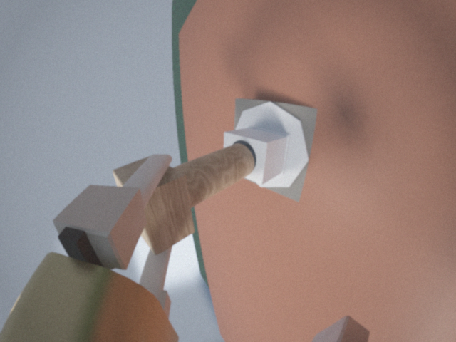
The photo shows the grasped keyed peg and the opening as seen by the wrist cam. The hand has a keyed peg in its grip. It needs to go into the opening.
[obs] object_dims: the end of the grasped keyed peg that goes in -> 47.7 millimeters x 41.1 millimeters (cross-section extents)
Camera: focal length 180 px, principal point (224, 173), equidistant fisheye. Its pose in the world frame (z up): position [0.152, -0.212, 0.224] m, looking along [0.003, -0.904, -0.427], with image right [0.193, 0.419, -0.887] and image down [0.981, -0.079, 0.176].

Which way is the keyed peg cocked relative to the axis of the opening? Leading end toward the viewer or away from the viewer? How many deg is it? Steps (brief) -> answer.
If it were straight, the keyed peg would be seen about 43° from end-on
It's seen about 45° from end-on
Its tail end leans 45 - 43 = 2° away from the viewer, so its leading end points toward the viewer
=> 2° toward
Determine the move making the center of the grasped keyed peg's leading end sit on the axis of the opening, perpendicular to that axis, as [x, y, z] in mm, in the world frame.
[-2.5, 0.1, 0.4]
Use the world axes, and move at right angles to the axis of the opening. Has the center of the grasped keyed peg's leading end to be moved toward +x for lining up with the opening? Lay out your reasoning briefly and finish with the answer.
Move toward the bottom of the picture ≈ -2.5 mm, along [0.99, 0.03, -0.16]
Move away from the viewer ≈ -0.1 mm, along [0.07, -0.96, 0.27]
x: -2.5 × 0.99 + -0.1 × 0.07 = -2.5 mm
=> no
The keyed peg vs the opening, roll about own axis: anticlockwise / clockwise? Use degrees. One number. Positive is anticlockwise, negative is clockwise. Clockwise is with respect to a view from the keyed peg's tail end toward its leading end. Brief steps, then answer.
Across its leading end, its midline runs from (240, 173) to (241, 144)
Matched to the opening, that would run from (240, 173) to (241, 144)
So it's rolled about 0°
=> 0
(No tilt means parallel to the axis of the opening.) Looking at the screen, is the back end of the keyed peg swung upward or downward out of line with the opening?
downward
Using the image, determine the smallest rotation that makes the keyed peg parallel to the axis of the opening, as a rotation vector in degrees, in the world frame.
[-2, -3, 1]
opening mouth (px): (242, 157)
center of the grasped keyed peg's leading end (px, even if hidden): (241, 159)
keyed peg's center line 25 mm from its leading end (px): (226, 166)
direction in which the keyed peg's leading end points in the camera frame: [0.70, -0.35, 0.62]
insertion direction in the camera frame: [0.70, -0.29, 0.65]
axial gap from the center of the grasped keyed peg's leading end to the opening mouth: 3.5 mm
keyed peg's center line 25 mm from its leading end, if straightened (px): (226, 165)
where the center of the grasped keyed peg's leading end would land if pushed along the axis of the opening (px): (242, 159)
